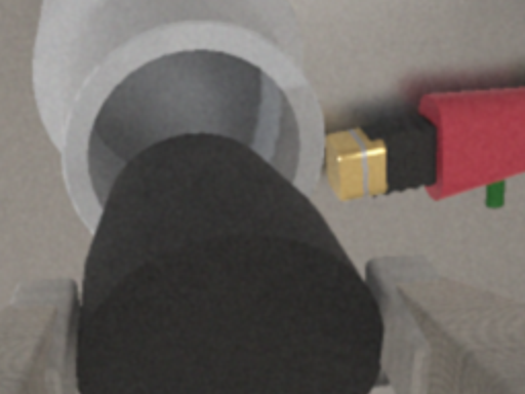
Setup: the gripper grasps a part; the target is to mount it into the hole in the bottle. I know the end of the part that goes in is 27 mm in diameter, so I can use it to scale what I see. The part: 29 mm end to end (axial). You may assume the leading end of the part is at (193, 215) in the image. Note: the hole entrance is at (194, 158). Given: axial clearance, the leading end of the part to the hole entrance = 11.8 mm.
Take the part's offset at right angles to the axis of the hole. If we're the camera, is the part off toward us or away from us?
away from us
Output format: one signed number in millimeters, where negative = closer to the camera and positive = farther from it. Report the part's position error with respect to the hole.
2.1
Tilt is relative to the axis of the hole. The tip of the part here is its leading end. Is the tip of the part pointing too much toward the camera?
Yes
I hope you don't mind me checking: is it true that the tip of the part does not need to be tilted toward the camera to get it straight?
Yes
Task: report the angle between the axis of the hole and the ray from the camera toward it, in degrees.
22
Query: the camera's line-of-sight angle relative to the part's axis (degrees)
30
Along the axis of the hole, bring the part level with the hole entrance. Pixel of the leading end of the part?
(183, 177)
